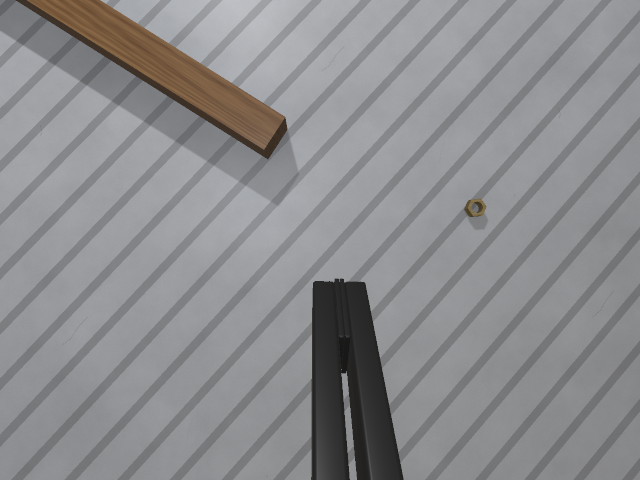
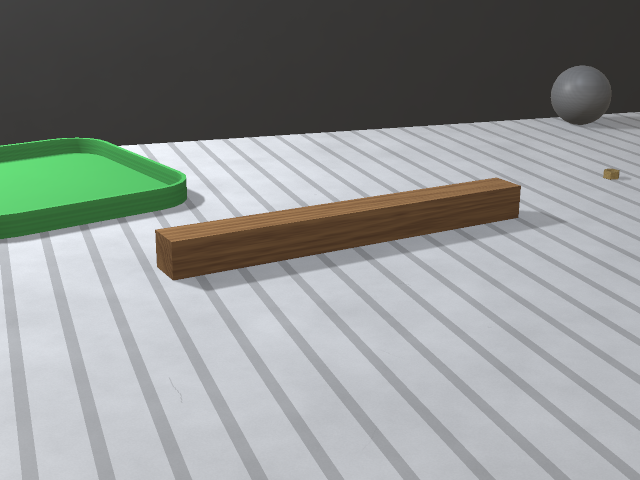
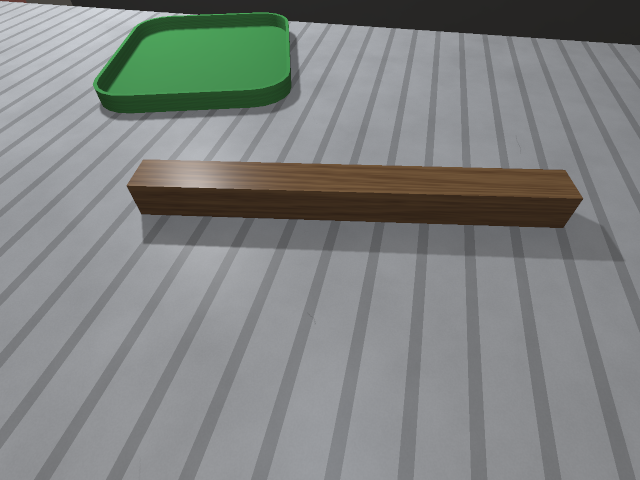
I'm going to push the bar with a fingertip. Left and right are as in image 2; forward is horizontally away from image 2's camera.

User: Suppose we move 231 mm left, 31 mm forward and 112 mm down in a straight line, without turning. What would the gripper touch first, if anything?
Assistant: Nothing
